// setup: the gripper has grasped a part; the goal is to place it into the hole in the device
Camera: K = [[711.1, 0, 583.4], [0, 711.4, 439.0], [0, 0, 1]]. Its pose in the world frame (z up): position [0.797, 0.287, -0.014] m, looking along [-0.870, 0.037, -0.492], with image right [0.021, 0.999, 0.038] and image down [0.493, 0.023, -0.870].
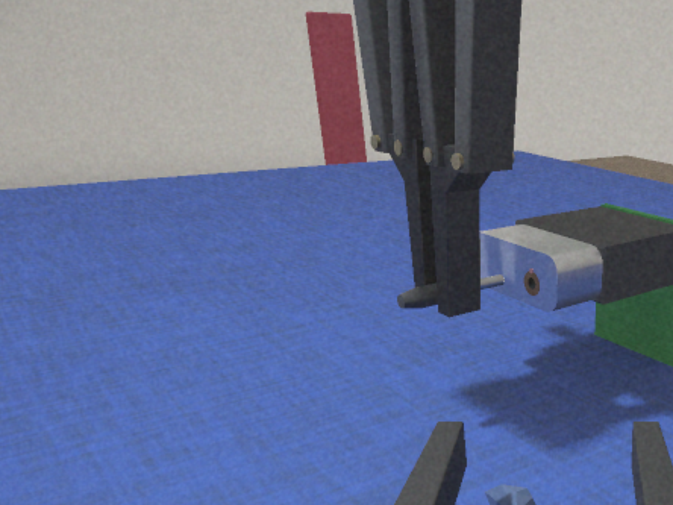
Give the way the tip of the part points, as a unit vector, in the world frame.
[-0.68, 0.74, -0.01]
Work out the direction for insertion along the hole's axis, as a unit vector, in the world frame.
[-0.68, 0.74, 0.00]
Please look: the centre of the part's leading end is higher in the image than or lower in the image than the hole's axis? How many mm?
Higher, 4 mm
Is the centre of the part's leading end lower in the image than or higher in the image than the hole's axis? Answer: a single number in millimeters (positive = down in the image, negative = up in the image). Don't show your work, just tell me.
-4
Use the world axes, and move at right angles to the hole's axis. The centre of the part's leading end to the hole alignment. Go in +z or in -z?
-z
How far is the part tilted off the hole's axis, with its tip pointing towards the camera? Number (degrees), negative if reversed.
0
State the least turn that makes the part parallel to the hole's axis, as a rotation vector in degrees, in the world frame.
[0, 0, 0]
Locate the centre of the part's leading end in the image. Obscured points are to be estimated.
(502, 279)
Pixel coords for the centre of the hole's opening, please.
(531, 283)
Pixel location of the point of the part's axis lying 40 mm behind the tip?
(410, 299)
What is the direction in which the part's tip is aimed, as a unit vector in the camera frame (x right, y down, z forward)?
[0.72, -0.31, 0.62]
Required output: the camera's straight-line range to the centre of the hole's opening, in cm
28.7 cm
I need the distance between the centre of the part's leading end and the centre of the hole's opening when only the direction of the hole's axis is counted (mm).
14 mm
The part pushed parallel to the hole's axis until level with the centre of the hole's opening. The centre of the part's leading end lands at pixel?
(530, 273)
